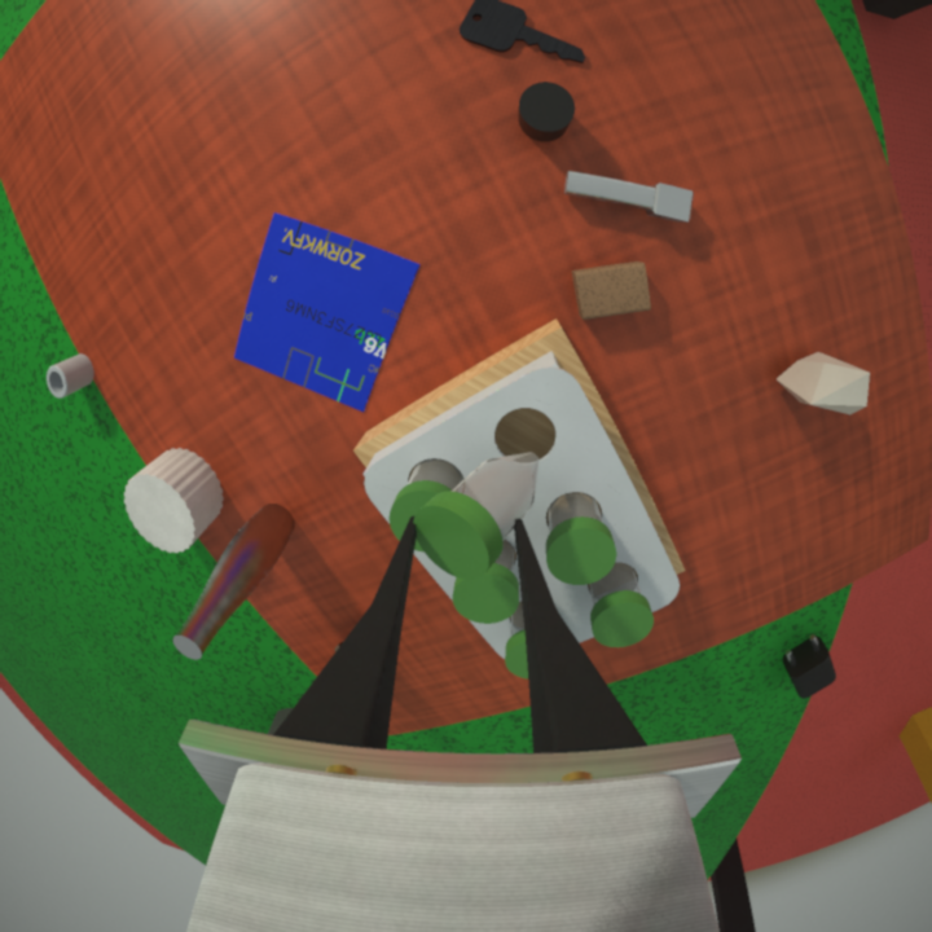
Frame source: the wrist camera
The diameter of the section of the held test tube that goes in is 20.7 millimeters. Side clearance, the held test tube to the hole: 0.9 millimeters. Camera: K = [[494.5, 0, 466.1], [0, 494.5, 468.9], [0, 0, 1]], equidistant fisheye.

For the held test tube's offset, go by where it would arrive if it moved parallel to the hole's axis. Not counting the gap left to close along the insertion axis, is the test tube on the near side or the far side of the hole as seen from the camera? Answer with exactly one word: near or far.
far

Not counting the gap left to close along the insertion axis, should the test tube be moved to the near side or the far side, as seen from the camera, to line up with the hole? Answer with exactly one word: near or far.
near

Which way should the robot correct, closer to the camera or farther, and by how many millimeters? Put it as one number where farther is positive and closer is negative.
-1.9 mm

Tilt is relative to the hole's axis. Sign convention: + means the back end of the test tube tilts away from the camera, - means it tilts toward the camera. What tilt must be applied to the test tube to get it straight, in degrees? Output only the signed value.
-5.4

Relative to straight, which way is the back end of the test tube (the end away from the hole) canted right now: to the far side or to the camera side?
Far side

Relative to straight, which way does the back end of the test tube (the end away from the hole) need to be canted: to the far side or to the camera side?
Camera side

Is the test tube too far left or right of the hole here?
right

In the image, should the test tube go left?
Yes

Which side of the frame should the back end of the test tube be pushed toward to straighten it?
Right
